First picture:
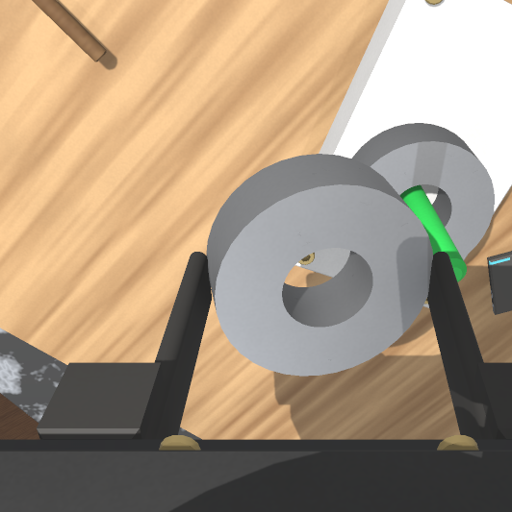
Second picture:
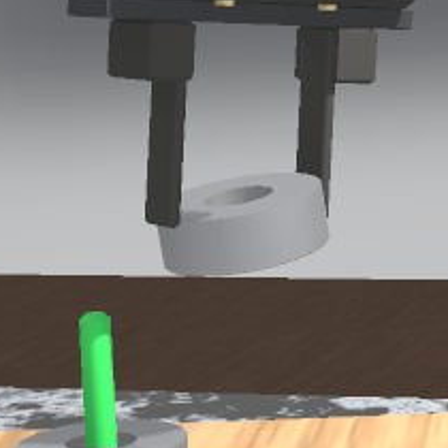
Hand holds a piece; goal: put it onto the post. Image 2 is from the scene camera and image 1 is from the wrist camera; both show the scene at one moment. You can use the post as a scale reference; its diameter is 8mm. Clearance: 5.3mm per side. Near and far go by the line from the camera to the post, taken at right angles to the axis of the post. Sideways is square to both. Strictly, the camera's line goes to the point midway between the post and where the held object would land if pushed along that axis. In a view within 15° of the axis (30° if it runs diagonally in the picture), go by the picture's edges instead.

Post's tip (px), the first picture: (453, 275)
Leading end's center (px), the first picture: (309, 251)
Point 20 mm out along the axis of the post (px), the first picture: (478, 322)
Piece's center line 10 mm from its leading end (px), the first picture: (321, 275)
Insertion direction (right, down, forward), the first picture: [-0.11, -0.56, 0.82]
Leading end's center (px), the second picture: (247, 250)
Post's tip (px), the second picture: (94, 313)
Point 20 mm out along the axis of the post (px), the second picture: (90, 237)
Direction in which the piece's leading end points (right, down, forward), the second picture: [0.13, 0.98, 0.17]
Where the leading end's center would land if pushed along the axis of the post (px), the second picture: (249, 296)
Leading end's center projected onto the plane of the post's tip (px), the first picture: (304, 223)

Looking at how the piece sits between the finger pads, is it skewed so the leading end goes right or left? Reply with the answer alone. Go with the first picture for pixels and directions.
Left

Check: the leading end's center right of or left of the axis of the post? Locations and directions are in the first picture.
Left

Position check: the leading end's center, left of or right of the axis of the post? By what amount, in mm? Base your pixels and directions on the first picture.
29 mm left

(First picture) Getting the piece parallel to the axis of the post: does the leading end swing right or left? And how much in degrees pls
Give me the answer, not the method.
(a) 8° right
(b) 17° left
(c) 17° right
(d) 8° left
a

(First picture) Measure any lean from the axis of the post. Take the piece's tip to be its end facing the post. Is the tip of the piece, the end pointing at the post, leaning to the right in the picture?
No

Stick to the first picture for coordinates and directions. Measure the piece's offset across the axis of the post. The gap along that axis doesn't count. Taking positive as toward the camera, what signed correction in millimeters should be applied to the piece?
-29 mm
